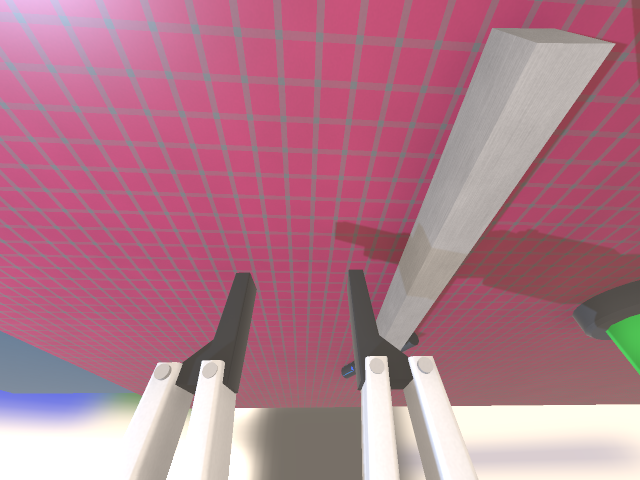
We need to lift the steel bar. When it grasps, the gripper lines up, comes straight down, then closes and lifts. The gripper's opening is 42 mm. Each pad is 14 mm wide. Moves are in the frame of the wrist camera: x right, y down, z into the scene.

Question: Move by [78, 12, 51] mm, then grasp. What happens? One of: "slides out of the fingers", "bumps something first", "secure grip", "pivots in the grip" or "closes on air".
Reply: secure grip
